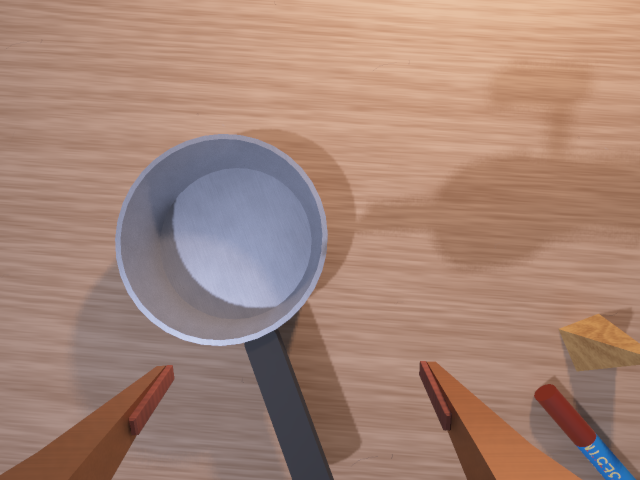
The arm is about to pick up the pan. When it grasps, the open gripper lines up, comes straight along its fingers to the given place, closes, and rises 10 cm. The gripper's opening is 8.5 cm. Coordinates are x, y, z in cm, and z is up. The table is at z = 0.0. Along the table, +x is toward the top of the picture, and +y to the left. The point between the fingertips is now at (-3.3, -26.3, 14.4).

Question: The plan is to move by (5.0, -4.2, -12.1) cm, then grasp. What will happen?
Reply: It swings in the fingers, since they grip too far from its center of mass.

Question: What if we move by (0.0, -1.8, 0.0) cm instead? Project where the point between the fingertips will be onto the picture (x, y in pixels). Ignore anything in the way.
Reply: (346, 369)

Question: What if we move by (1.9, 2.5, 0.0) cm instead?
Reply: (226, 314)

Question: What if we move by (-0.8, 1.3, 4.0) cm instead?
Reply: (225, 450)
